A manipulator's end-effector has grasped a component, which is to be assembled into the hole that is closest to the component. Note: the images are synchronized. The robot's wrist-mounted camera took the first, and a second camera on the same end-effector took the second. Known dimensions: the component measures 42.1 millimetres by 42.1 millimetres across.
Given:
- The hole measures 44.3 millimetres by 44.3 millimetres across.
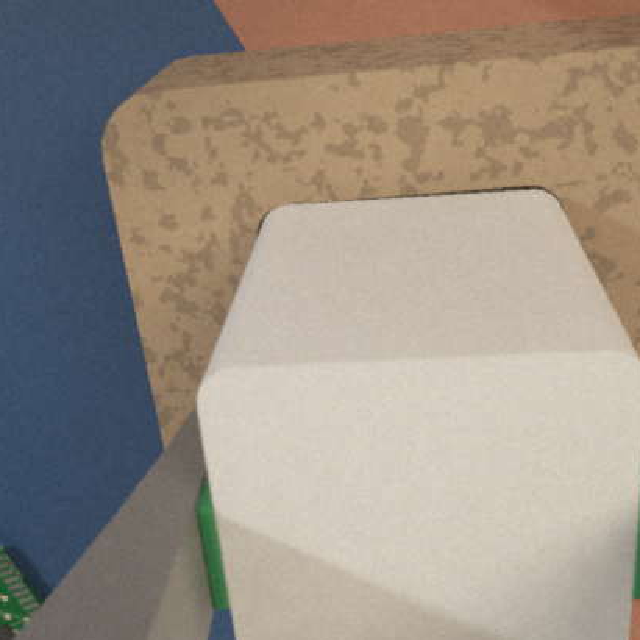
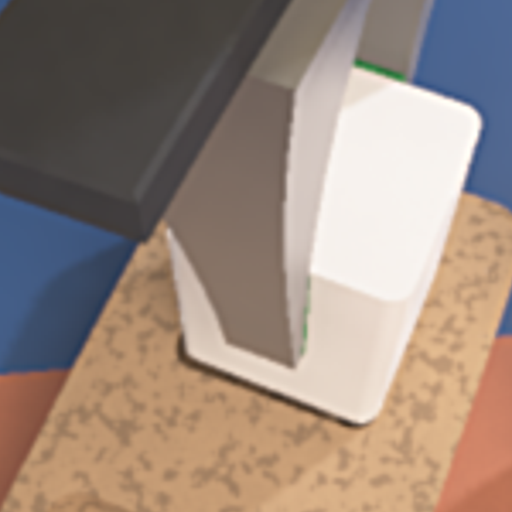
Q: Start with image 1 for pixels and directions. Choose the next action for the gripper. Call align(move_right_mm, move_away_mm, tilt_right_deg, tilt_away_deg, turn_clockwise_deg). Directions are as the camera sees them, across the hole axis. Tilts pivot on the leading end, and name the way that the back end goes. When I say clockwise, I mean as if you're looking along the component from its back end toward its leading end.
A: align(0.0, 1.6, 0, 0, -1)
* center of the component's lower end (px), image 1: [415, 334]
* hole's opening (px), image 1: [415, 336]
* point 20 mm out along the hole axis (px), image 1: [417, 400]
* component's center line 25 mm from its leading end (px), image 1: [419, 418]
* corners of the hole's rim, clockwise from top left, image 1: [251, 207], [565, 182], [561, 451], [288, 466]
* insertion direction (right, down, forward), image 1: [0.06, -0.46, 0.88]
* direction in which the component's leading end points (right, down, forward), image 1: [0.06, -0.46, 0.89]
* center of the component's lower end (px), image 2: [313, 304]
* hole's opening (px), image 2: [306, 308]
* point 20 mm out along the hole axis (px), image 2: [309, 259]
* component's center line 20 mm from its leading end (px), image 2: [318, 255]
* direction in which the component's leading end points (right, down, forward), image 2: [-0.01, 0.37, 0.93]
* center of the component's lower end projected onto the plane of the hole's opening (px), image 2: [313, 310]
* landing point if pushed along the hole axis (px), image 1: [414, 327]
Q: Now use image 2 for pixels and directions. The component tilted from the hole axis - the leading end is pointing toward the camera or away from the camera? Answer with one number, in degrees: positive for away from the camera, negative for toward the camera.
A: 0
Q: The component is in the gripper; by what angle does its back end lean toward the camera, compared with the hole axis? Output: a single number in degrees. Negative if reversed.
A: 0
